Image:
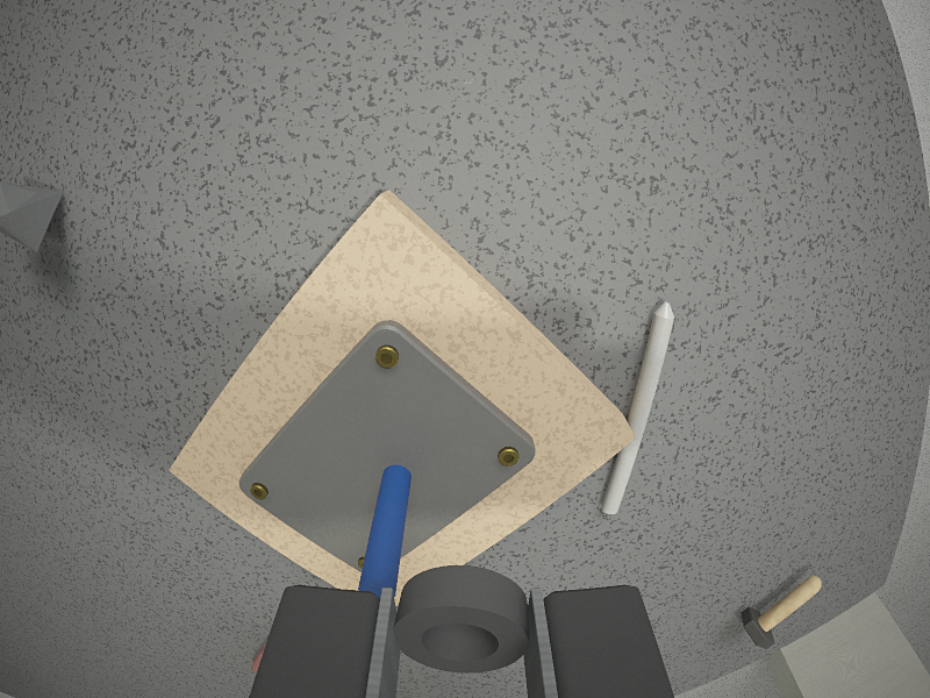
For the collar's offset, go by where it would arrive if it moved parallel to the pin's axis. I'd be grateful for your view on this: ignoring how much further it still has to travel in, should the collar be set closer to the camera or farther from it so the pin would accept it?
farther
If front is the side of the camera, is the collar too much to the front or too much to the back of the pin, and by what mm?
Too much to the front, 17.0 mm.
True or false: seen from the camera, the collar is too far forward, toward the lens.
True
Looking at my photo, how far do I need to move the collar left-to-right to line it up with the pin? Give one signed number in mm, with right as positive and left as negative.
-12.7 mm
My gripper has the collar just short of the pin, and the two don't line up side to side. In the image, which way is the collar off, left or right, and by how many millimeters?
Right, 12.7 mm
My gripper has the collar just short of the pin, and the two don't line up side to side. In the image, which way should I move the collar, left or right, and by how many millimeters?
Left, 12.7 mm
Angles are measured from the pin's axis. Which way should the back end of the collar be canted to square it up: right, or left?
It should be canted right.
